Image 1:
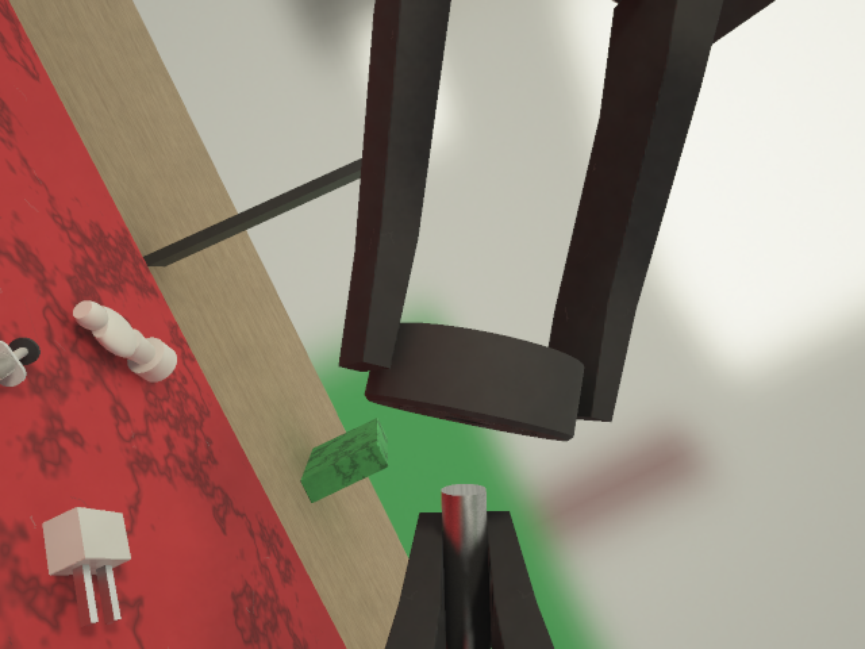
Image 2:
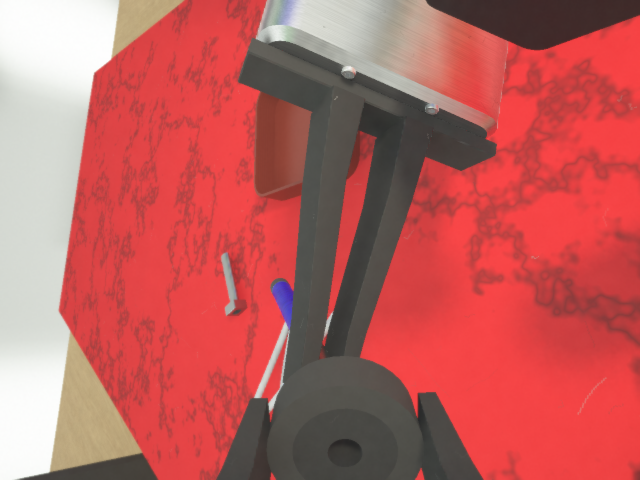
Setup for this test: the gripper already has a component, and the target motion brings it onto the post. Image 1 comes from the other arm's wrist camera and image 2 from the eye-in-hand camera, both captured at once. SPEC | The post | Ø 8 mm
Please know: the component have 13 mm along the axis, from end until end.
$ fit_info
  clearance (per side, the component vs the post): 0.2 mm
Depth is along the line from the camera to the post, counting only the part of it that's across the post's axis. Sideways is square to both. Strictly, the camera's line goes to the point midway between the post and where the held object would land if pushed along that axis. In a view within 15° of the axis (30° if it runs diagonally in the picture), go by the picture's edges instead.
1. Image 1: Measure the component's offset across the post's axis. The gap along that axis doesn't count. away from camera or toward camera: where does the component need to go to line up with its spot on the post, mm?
toward camera, 1 mm
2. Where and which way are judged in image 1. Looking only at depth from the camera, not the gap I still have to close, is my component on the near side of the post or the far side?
It's on the far side.
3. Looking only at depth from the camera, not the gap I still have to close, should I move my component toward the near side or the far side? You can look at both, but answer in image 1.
Toward the near side.
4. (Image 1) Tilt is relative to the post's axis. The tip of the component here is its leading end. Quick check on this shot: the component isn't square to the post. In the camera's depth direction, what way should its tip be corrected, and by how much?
Away from the camera, 10°
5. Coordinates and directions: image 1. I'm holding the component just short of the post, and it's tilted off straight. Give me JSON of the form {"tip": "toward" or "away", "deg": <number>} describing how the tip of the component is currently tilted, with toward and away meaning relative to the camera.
{"tip": "toward", "deg": 10}
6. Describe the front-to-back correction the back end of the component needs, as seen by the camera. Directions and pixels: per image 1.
Leaning toward the camera
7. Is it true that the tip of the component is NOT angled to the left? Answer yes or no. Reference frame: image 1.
no
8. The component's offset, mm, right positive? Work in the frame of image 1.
1 mm
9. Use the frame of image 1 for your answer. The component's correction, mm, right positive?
-1 mm
